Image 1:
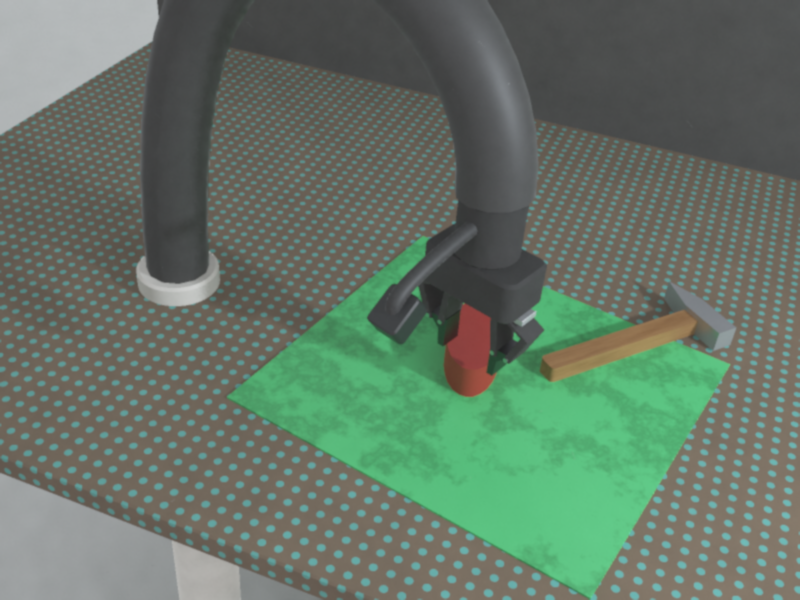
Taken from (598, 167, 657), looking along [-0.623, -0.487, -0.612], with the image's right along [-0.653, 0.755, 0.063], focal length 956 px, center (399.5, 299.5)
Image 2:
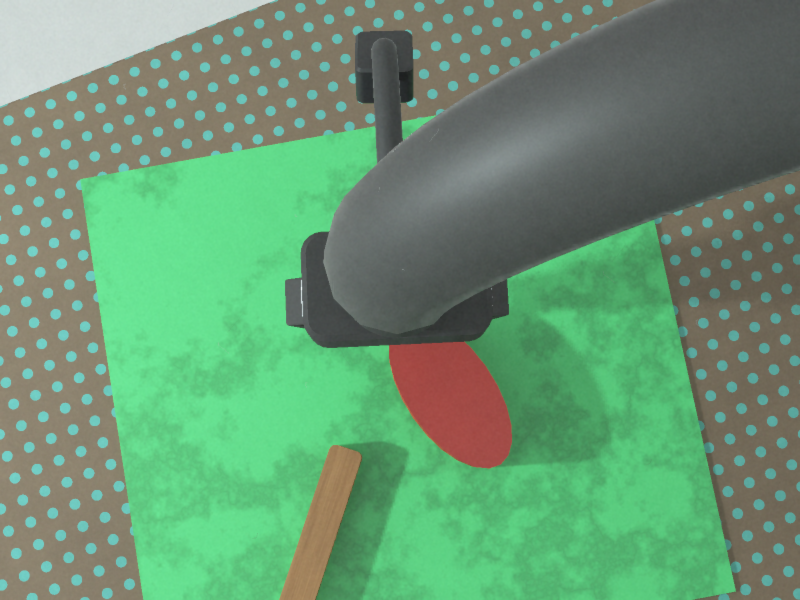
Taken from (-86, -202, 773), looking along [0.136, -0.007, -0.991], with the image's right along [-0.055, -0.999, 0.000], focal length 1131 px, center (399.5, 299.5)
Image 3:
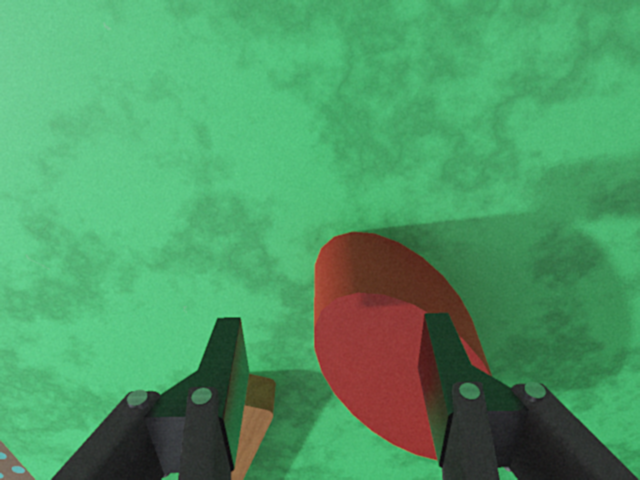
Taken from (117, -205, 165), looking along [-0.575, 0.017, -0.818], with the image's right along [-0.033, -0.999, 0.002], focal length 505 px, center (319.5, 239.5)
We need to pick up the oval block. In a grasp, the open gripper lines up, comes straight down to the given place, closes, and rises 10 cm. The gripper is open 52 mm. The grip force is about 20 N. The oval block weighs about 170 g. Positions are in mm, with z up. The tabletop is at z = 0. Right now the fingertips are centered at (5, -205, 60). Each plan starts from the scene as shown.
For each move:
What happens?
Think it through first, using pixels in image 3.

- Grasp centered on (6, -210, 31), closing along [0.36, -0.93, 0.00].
Open fingertips: (276, 300) and (417, 254)
Their height above the table: 31 mm
Way in: clear.
The fingers overlap it by 6 mm from their tips.
They meet a corner or a slope.
That's too steep for friction to hold.
Answer: It slips out as the fingers close.

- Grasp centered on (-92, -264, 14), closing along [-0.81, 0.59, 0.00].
Open fingertips: (421, 436) and (495, 380)
Their height above the table: 14 mm
Way in: a finger hits the oval block at (501, 406).
Answer: A finger hits the oval block on the way in.
